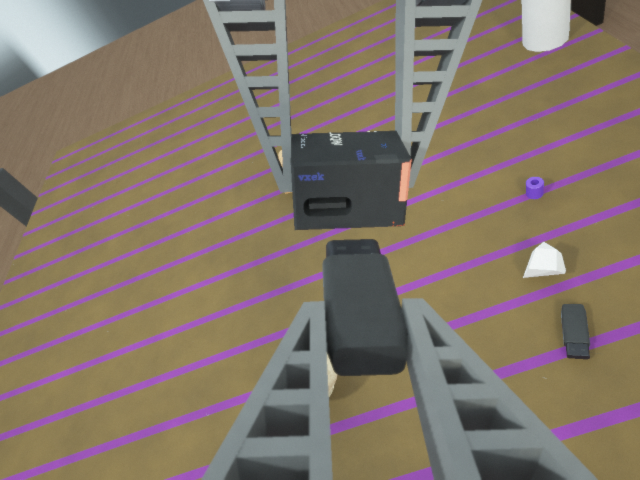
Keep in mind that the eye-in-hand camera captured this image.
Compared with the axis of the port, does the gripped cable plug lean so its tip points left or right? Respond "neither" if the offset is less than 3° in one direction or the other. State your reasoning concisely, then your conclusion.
Tip at (352, 248)
30 mm back along its center line: (362, 313)
If it were straight, that would be at (364, 318)
The difference has a component of 2.1 px left
At about 4.14 px/mm, that's 2.1 / 4.14 = 0.5 mm
Its rear end leans asin(0.5 / 30) = 1° that way, so its tip points right
Answer: neither

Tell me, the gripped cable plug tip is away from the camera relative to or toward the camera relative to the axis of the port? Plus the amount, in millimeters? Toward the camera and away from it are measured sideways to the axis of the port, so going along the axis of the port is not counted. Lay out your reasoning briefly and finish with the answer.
Tip at (352, 248), port at (327, 206)
Gap along the axis ≈ 24.4 mm
Pushed straight in, it lands at (344, 208)
Its miss has a component of 4.4 px away from the camera
Scale that way ≈ 2.54 px/mm
Offset = 4.4 / 2.54 = 1.7 mm
Answer: Away, 1.7 mm

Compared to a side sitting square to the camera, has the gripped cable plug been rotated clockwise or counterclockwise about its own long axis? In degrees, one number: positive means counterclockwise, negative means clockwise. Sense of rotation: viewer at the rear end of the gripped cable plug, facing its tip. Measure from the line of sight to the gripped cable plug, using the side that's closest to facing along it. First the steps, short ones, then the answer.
Across its tip, its midline runs from (325, 249) to (378, 247)
Square to the camera, that would run from (326, 252) to (378, 244)
So it's rolled about 8° clockwise
Answer: -8

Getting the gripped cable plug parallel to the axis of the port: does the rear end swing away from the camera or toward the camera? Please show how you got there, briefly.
Tip at (352, 248)
30 mm back along its center line: (362, 313)
If it were straight, that would be at (364, 318)
The difference has a component of 4.5 px toward the camera
At about 3.03 px/mm, that's 4.5 / 3.03 = 1.5 mm
Its rear end leans asin(1.5 / 30) = 3° that way, so its tip points away from the camera
Answer: Away
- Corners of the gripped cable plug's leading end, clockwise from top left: (325, 239), (378, 238), (377, 257), (326, 258)
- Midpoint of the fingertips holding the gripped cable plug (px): (362, 316)
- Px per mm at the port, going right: 2.9
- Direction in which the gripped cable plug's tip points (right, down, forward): [-0.02, -0.52, 0.86]
